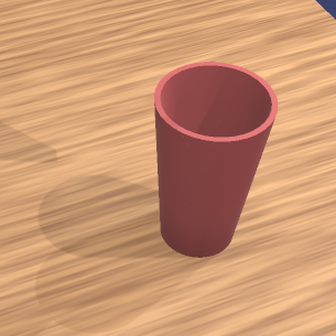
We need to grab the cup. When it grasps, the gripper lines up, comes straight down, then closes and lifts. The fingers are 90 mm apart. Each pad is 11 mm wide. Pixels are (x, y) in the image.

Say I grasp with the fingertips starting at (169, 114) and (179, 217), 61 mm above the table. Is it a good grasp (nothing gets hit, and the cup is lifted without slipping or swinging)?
Yes.
